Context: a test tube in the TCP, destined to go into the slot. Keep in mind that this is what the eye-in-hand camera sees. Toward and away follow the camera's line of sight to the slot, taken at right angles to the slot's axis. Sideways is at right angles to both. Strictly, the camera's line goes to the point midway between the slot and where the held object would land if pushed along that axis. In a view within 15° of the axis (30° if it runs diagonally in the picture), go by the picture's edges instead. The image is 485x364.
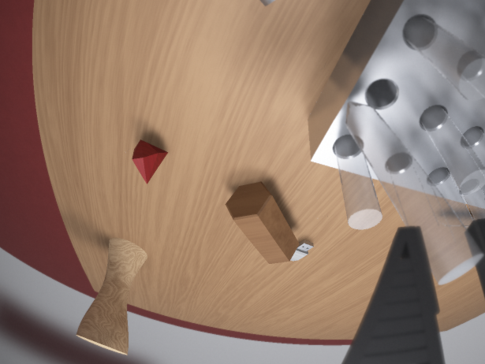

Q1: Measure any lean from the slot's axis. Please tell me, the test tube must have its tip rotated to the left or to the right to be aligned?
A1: To the right.

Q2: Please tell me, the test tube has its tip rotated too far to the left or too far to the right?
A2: Too far to the left.

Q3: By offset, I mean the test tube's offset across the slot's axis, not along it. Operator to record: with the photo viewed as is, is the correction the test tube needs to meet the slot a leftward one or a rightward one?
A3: Rightward

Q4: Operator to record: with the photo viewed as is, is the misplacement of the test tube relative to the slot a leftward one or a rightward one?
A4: Leftward
